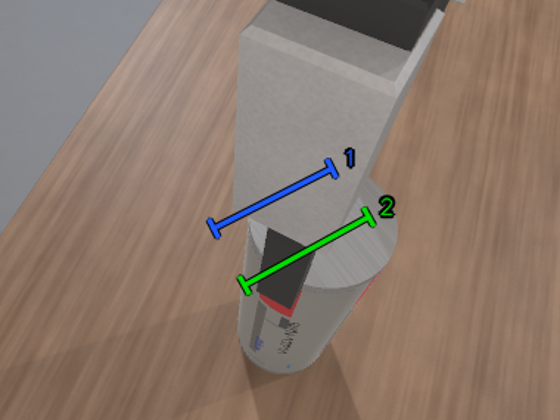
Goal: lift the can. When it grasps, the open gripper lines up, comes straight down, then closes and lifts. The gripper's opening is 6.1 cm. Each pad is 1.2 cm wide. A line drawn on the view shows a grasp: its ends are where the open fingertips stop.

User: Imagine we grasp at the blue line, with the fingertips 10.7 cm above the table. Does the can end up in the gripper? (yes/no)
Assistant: no
